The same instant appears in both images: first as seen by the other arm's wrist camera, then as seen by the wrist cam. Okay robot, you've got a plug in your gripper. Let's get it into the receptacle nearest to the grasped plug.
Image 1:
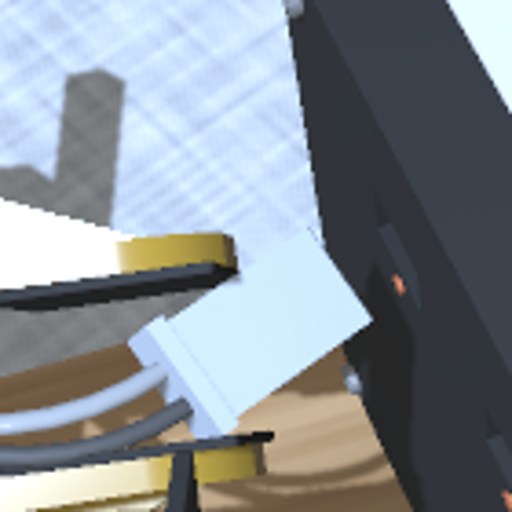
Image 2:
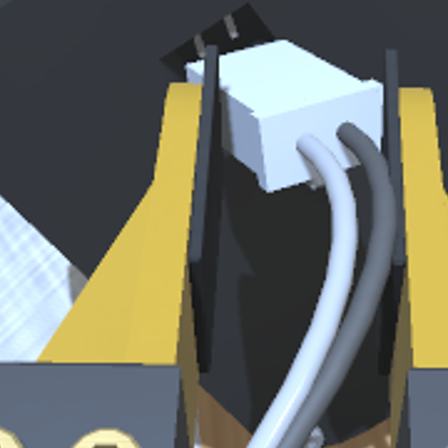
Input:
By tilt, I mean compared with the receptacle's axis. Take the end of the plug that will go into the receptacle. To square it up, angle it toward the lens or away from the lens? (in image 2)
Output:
Toward the lens
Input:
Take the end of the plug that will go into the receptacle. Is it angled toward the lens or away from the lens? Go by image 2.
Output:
Away from the lens
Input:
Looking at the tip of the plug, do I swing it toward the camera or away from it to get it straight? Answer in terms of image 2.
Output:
Toward
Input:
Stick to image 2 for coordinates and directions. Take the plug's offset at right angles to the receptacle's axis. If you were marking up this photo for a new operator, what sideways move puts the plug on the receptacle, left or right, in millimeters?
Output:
Left, 1 mm
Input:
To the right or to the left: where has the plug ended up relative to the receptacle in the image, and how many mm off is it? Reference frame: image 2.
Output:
To the right, 1 mm
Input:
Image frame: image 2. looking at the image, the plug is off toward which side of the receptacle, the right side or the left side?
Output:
the right side
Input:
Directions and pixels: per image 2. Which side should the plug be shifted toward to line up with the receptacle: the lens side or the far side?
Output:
the far side
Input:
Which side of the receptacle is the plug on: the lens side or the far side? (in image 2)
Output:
the lens side
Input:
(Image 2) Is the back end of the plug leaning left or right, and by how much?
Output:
Right, 17°
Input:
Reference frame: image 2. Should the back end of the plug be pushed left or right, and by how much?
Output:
Left, 17°
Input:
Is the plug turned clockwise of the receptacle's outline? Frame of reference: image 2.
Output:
Yes.
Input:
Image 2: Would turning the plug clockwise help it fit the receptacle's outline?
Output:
No.
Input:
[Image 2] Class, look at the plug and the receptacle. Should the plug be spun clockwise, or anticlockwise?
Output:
anticlockwise
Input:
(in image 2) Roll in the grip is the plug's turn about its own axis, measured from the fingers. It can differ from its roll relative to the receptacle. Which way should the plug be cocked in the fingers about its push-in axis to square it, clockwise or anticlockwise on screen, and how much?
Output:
clockwise, 8°
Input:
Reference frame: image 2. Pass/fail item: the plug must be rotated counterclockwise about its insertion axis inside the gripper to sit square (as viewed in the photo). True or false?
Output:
False
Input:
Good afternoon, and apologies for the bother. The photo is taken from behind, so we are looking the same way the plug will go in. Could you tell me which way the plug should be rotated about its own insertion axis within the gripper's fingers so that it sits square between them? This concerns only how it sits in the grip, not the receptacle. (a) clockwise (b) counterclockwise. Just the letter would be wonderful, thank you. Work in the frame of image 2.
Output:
a
